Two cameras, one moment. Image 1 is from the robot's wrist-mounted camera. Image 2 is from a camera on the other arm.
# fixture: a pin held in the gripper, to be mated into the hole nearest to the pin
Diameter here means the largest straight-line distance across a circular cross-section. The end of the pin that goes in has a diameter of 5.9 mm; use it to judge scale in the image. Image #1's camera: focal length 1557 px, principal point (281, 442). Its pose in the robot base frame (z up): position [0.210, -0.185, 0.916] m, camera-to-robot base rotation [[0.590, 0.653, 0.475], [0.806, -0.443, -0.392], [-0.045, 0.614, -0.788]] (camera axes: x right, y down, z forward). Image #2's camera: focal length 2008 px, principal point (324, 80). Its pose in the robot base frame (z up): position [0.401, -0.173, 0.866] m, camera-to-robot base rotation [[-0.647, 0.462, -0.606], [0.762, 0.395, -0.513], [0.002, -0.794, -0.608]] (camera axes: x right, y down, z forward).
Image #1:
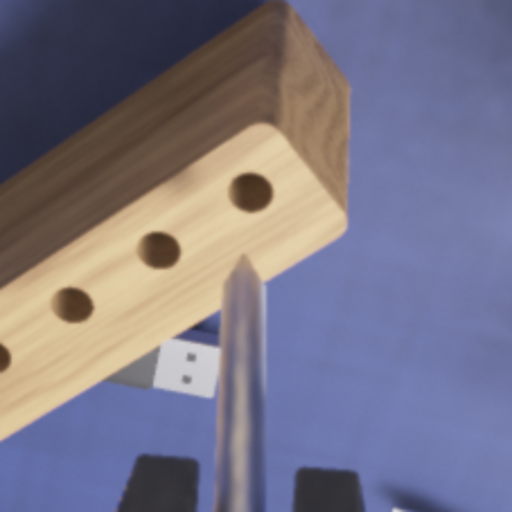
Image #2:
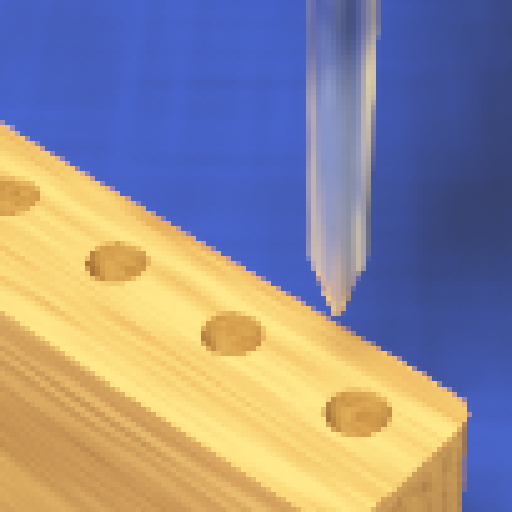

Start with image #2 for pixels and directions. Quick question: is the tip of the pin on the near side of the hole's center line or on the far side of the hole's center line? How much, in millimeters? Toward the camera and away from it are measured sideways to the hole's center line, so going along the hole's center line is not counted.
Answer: 0.5 mm to the near side
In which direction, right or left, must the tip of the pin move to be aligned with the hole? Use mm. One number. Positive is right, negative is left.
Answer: 2.1
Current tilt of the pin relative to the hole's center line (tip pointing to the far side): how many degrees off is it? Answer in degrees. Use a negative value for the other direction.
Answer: 3
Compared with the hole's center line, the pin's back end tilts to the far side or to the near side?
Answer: Near side
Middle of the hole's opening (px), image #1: (250, 192)
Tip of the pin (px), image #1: (244, 256)
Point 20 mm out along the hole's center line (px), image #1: (241, 264)
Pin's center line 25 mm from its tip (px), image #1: (242, 358)
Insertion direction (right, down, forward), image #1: [0.05, -0.61, 0.79]
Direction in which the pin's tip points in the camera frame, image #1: [-0.01, -0.62, 0.79]
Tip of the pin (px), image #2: (337, 314)
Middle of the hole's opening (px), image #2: (357, 412)
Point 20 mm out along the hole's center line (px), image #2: (360, 267)
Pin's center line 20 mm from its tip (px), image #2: (340, 163)
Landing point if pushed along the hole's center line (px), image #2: (336, 415)
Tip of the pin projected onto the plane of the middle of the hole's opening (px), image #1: (250, 205)
